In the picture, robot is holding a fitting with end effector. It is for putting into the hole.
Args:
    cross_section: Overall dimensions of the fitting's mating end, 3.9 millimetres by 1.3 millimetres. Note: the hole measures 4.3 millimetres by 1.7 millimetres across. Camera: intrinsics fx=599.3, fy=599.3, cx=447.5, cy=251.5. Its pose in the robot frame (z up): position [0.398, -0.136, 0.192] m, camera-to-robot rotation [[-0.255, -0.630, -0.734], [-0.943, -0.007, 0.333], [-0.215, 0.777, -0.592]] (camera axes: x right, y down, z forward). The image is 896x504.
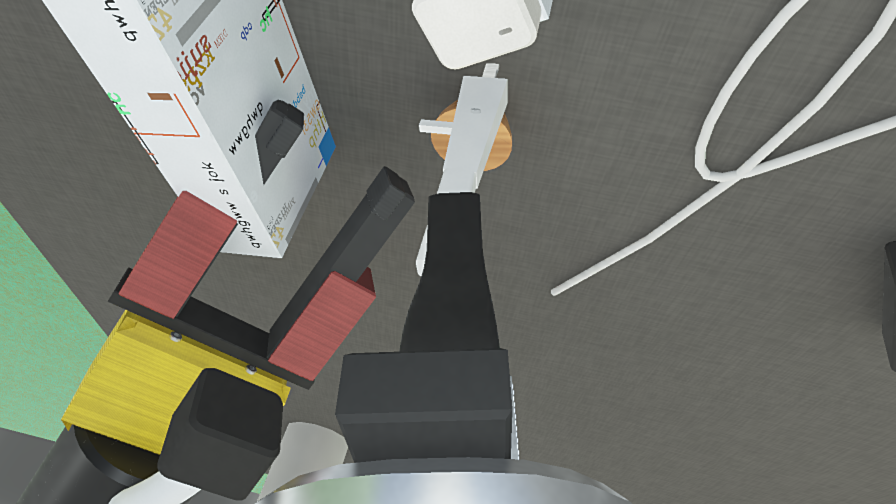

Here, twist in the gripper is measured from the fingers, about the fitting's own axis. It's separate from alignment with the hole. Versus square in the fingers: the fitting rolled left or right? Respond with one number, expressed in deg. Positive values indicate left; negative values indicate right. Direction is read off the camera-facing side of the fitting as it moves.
-1
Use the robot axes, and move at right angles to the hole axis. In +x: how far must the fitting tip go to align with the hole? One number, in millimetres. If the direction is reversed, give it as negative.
1
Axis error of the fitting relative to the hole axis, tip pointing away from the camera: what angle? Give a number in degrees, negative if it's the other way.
-1
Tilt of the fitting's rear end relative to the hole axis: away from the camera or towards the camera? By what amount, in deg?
1 degree away
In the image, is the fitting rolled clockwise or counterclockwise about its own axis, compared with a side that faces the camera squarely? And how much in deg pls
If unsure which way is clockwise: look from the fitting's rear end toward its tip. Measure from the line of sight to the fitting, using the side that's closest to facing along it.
14 degrees counterclockwise
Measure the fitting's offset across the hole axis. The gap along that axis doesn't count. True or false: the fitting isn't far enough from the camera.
False
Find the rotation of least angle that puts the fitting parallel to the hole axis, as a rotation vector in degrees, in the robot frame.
[0, 1, 0]
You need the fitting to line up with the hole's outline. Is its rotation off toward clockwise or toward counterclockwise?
It's off toward clockwise.
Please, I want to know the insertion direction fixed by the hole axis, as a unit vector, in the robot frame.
[0.00, 0.00, -1.00]
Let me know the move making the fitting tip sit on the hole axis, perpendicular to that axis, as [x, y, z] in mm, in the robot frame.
[1.3, -1.5, 0.0]
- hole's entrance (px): (505,31)
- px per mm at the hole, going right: 3.4
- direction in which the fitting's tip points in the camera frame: [0.22, -0.78, 0.58]
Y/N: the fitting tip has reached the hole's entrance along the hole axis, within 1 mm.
no
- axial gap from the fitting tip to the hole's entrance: 15 mm
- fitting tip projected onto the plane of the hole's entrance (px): (501,35)
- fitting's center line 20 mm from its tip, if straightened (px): (479,110)
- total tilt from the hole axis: 1 degree
